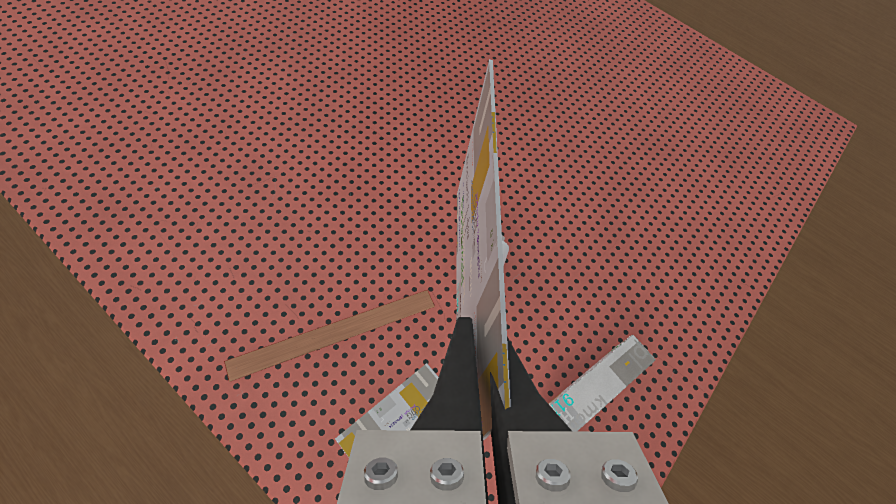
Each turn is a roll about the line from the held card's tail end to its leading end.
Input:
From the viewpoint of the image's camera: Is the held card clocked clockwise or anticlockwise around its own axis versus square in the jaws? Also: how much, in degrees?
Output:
Clockwise, 8°
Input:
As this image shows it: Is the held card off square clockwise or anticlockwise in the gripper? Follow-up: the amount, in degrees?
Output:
Clockwise, 8°
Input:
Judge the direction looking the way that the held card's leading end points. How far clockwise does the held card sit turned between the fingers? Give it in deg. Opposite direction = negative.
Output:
8
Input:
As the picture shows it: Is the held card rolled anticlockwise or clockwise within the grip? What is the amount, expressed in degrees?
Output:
Clockwise, 8°
